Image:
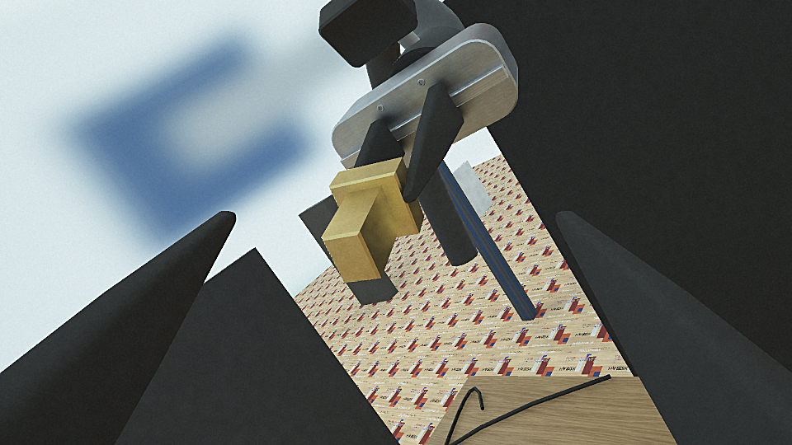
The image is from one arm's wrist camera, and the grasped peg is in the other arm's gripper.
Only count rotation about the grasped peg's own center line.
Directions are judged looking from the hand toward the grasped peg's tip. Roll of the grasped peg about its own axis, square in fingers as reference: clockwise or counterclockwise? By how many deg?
counterclockwise, 15°
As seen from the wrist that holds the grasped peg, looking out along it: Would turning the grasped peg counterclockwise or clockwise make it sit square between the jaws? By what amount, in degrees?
clockwise, 15°
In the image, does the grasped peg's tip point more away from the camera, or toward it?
toward
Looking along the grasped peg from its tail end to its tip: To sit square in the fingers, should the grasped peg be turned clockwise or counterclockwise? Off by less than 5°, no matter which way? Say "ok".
clockwise
